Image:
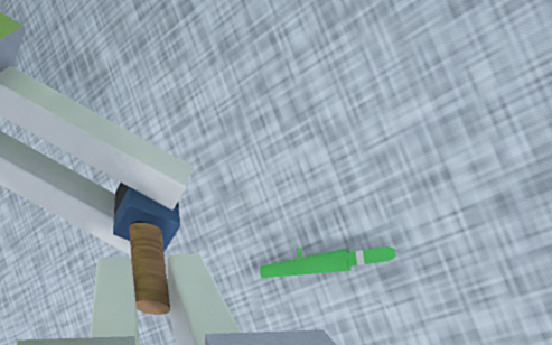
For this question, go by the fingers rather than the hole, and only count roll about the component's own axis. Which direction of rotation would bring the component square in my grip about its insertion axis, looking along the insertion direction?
Counterclockwise
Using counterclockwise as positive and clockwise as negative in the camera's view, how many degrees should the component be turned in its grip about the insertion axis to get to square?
+17.4°
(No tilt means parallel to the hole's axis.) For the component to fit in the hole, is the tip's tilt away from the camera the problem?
No
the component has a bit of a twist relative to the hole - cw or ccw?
ccw
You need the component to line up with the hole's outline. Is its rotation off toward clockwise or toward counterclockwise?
It's off toward counterclockwise.
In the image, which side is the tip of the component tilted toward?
Left
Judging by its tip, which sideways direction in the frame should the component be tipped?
Right
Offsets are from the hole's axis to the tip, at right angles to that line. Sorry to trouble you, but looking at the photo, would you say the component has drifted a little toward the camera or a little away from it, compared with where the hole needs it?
toward
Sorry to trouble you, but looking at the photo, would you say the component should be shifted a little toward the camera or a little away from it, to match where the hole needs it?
away
